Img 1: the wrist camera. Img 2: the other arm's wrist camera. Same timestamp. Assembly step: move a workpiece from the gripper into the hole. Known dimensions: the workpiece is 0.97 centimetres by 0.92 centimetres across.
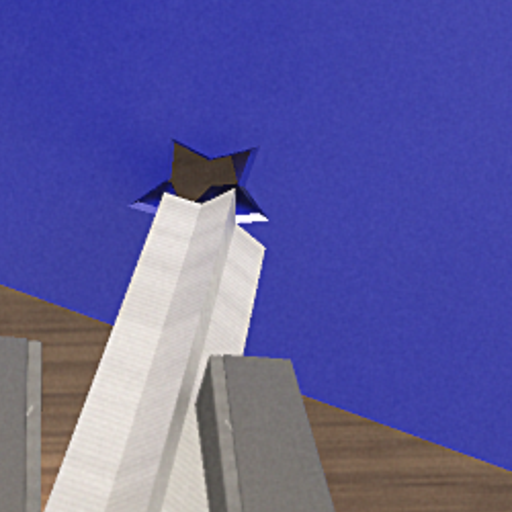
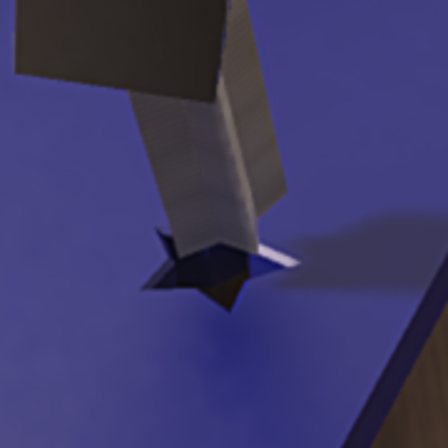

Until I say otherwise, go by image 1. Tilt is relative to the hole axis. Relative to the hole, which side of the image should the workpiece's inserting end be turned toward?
Left

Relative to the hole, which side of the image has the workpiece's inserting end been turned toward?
Right

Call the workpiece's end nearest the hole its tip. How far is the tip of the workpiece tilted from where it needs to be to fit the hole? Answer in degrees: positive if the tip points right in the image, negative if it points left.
+12.7°

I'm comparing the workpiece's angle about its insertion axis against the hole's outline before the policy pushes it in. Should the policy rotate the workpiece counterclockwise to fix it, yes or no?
No.

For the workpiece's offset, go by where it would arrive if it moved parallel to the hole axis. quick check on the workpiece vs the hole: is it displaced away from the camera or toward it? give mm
away from the camera, 1 mm

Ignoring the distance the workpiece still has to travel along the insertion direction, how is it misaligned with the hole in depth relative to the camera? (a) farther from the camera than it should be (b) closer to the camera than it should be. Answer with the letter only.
a

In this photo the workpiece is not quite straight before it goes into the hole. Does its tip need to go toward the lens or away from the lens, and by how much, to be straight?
Toward the lens, 10.0°
